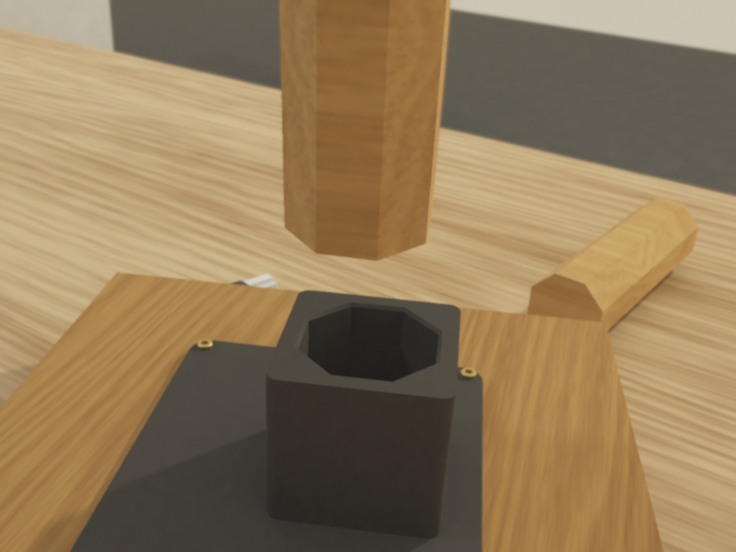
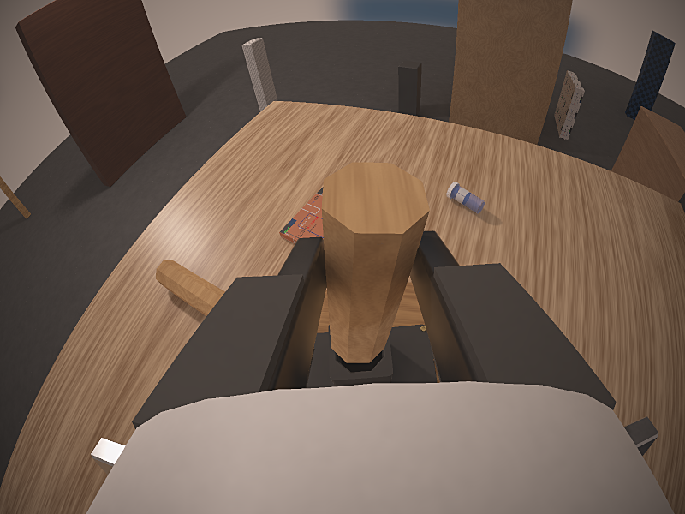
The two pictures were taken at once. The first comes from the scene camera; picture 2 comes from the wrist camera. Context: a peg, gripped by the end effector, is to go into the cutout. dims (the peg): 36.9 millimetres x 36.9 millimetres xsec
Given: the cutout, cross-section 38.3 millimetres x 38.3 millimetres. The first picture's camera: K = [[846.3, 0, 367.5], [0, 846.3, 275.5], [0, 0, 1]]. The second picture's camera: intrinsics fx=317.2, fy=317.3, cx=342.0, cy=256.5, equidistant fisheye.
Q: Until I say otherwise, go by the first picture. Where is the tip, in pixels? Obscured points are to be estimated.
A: (359, 221)

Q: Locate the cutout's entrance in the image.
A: (370, 338)

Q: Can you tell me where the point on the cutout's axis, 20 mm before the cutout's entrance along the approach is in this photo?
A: (373, 276)

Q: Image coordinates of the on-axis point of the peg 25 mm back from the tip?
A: (362, 133)

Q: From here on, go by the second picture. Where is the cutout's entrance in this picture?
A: (359, 348)

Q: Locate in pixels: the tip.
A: (357, 338)

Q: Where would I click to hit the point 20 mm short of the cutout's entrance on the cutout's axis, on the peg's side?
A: (358, 340)

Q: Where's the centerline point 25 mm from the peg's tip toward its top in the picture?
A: (359, 323)

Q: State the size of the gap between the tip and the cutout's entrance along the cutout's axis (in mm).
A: 36.0 mm

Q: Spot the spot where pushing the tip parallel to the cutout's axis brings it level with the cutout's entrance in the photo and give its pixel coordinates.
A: (360, 354)

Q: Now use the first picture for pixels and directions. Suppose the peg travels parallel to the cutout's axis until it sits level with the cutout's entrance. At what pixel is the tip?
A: (353, 337)

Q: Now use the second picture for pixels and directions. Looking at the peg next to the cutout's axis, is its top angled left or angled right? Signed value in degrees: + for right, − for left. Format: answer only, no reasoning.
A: 6

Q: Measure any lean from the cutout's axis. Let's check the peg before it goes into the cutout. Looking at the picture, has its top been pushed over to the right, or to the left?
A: Right

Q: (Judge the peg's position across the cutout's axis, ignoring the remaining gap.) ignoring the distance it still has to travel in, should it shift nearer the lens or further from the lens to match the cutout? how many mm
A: further from the lens, 4.7 mm

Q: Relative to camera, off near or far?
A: Near
